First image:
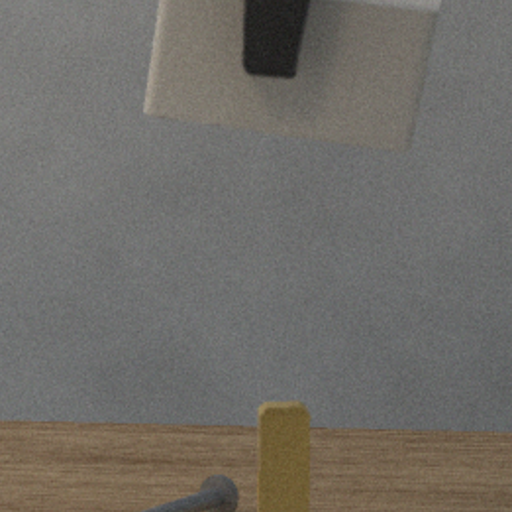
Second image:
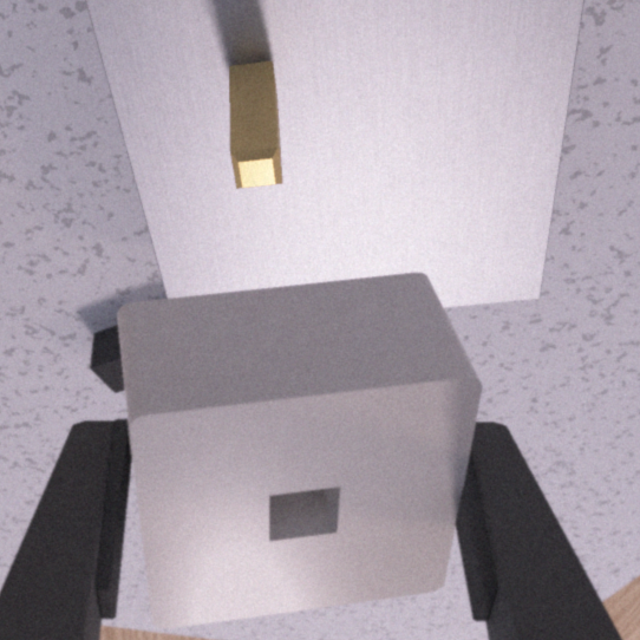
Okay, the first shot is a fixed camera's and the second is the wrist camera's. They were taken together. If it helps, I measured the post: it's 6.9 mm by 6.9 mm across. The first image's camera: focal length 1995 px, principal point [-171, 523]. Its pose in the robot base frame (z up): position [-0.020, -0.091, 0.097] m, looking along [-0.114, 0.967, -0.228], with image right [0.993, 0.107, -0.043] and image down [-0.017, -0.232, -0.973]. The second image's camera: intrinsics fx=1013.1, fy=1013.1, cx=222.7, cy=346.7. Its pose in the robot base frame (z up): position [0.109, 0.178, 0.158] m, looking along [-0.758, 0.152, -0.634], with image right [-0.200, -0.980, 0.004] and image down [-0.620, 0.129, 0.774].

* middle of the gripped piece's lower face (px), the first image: [285, 110]
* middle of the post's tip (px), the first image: [283, 404]
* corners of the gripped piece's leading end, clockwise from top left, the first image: [178, 71], [419, 105], [410, 154], [141, 115]
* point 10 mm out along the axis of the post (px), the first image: [284, 333]
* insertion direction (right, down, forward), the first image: [0.04, 0.97, 0.23]
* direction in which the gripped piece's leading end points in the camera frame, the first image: [-0.08, 0.91, 0.40]
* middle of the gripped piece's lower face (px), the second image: [274, 400]
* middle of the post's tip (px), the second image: [257, 173]
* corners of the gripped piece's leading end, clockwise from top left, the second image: [115, 302], [430, 268], [402, 480], [140, 513]
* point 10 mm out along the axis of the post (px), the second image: [258, 221]
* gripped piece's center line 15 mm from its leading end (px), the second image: [299, 495]
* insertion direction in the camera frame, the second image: [0.00, -0.77, 0.63]
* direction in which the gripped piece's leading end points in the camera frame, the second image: [-0.14, -0.64, 0.75]
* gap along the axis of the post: 40.7 mm
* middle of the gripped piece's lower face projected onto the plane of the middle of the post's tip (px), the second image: [264, 173]
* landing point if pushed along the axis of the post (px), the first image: [283, 405]

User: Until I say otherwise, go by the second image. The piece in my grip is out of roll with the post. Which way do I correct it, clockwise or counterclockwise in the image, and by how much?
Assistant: Counterclockwise, by 7°.

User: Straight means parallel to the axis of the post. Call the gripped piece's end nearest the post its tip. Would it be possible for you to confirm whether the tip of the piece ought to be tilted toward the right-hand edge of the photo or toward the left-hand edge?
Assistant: It ought to be tilted toward the right-hand edge.

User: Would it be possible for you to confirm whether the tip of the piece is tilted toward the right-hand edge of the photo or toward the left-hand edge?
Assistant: It is tilted toward the left-hand edge.

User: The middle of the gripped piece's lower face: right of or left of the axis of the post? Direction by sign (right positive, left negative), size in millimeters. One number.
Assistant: 1.0

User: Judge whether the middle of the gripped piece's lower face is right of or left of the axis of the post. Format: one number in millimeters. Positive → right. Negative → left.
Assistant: 1.0

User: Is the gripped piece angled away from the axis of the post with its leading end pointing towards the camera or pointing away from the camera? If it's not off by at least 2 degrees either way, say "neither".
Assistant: away

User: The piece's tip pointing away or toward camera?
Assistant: away
